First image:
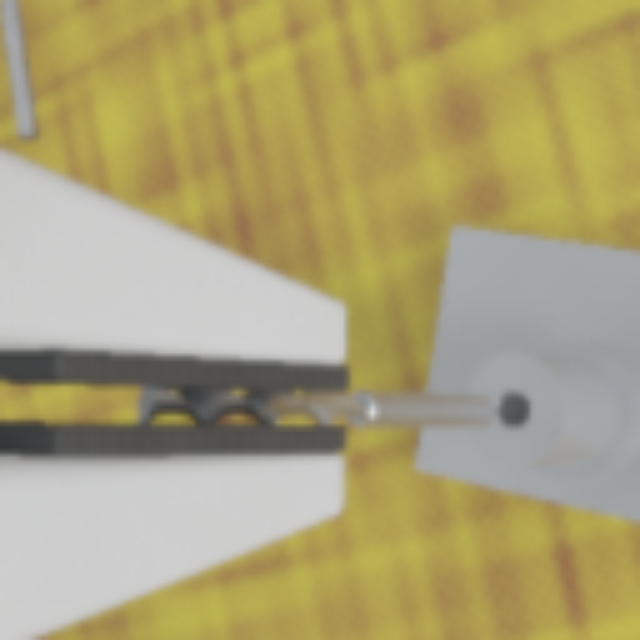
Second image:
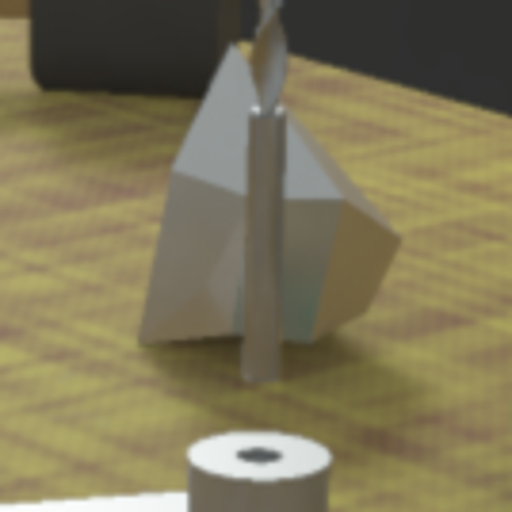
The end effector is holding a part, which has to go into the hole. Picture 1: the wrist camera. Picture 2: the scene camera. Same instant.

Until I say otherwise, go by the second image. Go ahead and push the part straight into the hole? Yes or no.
Yes. It's lined up and straight, so push it straight in.
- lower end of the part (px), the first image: [484, 411]
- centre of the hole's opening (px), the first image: [513, 410]
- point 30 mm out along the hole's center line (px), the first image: [370, 408]
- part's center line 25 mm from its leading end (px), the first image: [357, 409]
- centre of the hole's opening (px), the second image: [259, 455]
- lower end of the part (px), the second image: [261, 378]
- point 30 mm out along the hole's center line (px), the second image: [267, 135]
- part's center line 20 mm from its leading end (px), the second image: [266, 164]
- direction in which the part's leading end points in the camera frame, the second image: [-0.04, 0.94, 0.33]
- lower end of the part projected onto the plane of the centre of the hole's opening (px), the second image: [260, 454]
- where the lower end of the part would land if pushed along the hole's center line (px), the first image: [515, 411]
